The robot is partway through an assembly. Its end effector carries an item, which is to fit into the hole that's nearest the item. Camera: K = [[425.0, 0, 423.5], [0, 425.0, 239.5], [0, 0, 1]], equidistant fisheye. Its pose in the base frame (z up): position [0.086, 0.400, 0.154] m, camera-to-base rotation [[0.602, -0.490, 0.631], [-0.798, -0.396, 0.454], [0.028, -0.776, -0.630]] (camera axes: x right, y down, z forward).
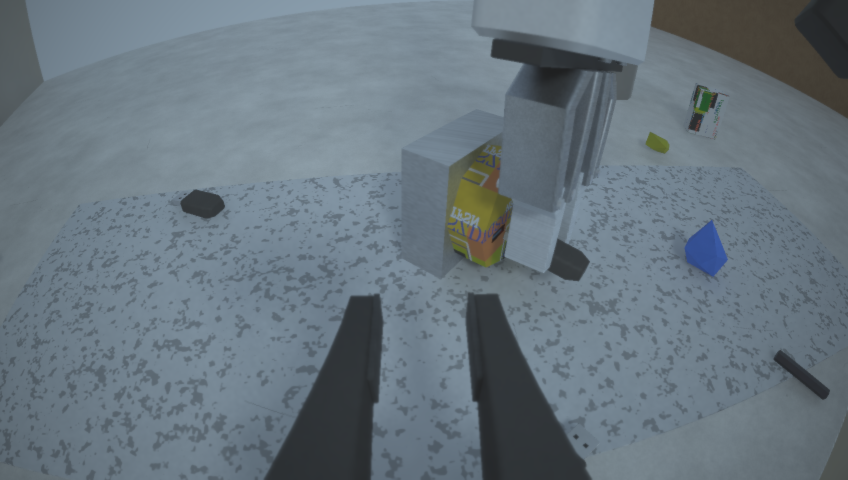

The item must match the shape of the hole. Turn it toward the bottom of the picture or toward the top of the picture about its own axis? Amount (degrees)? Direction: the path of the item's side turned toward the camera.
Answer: down, 10 deg
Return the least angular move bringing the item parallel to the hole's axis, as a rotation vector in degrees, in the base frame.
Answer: [-4, 0, 0]
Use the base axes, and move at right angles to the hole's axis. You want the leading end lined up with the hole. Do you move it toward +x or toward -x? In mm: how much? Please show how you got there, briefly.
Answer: Move toward the bottom of the picture ≈ 3.1 mm, along [-0.63, 0.00, -0.78]
Move away from the viewer ≈ -1.0 mm, along [0.78, 0.00, -0.63]
x: 3.1 × -0.63 + -1.0 × 0.78 = -2.7 mm
Answer: -x, 2.7 mm
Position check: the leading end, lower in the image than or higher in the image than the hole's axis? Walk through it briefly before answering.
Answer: Leading end at (508, 230), hole at (498, 233)
Gap along the axis ≈ 4.1 mm
Pushed straight in, it lands at (501, 227)
Its miss has a component of 6.3 px toward the top of the picture
Scale that way ≈ 2.05 px/mm
Offset = 6.3 / 2.05 = 3.1 mm
Answer: higher
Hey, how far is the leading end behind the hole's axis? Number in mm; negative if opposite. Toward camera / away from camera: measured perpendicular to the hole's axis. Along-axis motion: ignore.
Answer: 1.0
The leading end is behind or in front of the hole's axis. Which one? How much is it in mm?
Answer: behind, 1.0 mm
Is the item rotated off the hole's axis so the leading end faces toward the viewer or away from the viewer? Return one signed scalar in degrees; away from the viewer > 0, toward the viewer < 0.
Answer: -3
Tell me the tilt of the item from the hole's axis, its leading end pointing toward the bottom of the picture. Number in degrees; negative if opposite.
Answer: -3
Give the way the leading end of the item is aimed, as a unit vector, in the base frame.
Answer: [0.00, 1.00, 0.08]
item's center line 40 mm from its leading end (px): (581, 269)
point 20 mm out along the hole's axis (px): (534, 249)
